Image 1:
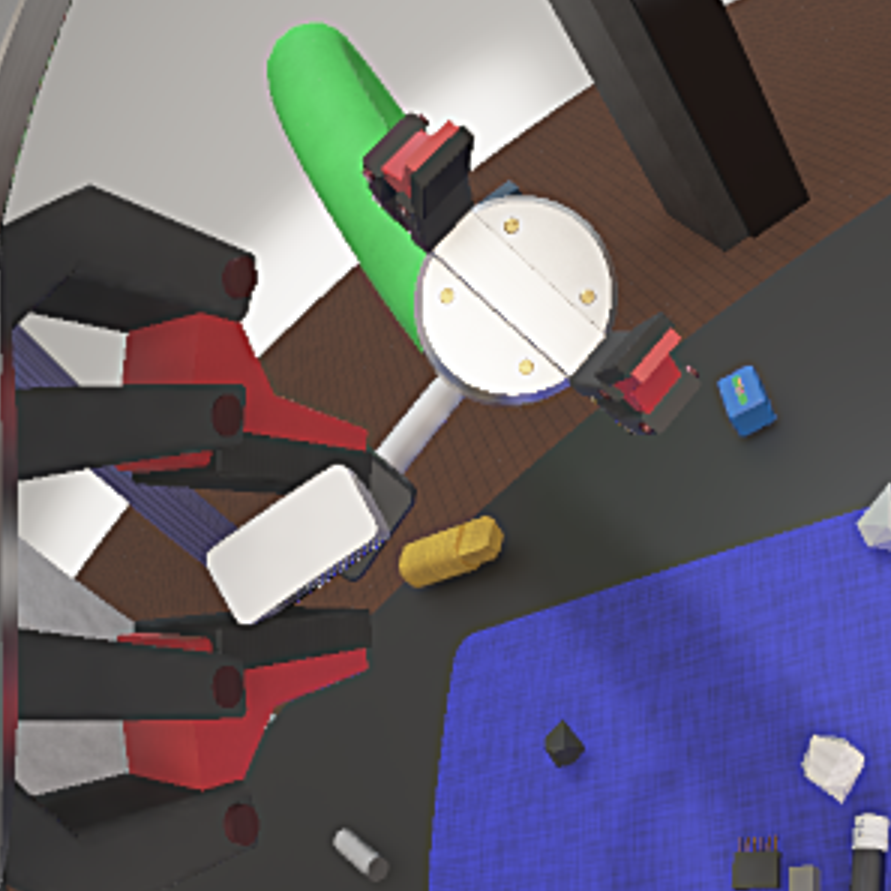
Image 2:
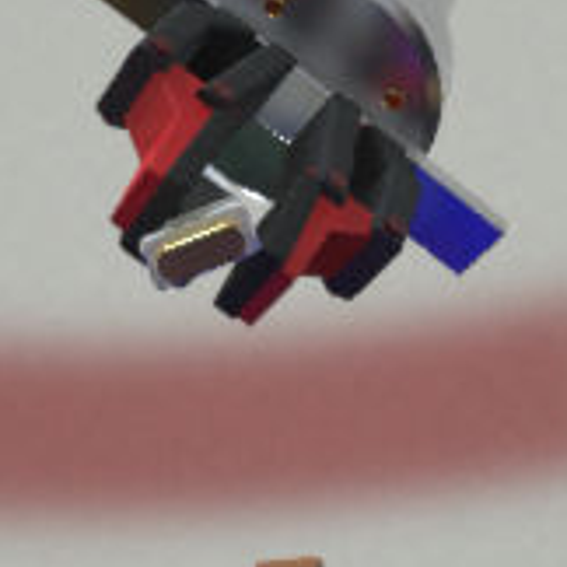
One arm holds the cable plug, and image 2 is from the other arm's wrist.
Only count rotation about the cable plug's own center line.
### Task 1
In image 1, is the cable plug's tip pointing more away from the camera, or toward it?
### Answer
Away

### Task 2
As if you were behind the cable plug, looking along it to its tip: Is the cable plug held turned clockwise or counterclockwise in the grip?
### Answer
Counterclockwise

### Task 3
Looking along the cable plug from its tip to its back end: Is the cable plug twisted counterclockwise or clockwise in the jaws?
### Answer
Clockwise

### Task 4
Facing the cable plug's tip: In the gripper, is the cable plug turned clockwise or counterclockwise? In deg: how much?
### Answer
31.3° clockwise

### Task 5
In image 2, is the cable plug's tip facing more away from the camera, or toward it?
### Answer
Toward
